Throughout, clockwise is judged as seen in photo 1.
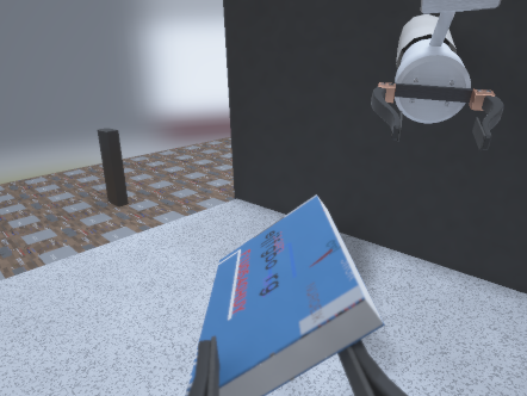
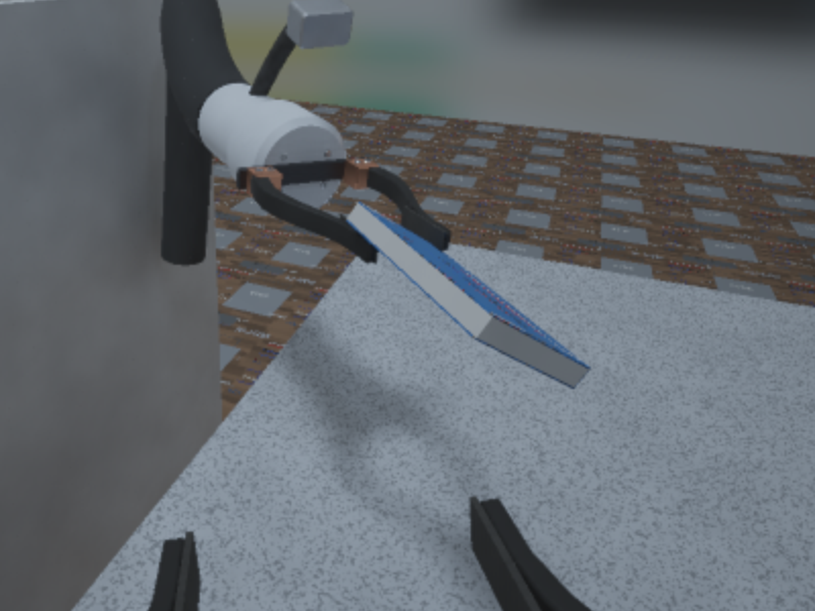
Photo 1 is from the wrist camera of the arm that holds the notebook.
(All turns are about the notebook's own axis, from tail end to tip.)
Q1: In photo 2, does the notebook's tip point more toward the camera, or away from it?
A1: toward

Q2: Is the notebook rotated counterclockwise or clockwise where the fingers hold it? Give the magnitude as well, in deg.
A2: counterclockwise, 31°
